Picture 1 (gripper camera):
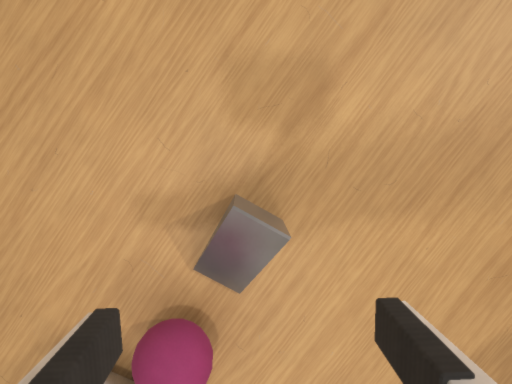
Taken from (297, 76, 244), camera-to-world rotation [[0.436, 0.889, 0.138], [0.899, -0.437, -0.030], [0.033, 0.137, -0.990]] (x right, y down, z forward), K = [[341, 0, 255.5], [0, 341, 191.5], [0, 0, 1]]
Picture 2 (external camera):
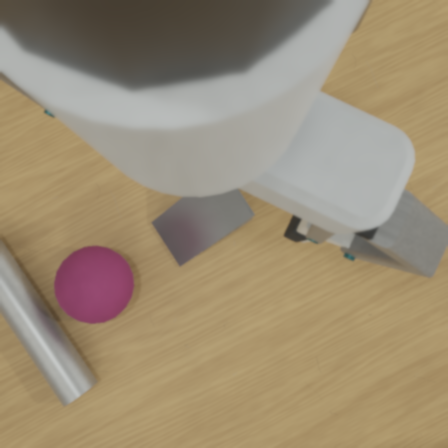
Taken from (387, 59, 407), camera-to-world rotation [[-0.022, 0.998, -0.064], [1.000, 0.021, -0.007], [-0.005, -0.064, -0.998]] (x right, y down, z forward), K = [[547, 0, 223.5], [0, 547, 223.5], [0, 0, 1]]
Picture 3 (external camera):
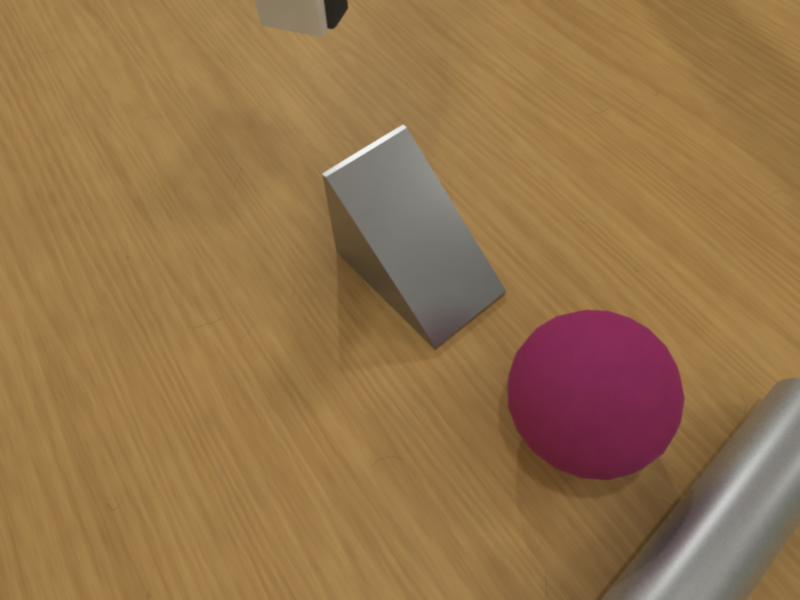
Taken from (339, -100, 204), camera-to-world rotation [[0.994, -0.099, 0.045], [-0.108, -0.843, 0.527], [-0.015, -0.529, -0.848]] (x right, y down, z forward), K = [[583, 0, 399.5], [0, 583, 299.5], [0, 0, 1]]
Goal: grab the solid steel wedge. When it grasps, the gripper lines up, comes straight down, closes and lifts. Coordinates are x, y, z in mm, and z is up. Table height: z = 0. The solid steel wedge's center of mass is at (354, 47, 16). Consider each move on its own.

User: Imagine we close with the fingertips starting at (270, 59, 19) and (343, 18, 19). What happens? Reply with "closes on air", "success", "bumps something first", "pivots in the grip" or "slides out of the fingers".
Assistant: bumps something first

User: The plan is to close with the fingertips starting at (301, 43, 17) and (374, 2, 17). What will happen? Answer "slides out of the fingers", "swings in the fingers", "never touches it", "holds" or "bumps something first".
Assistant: slides out of the fingers
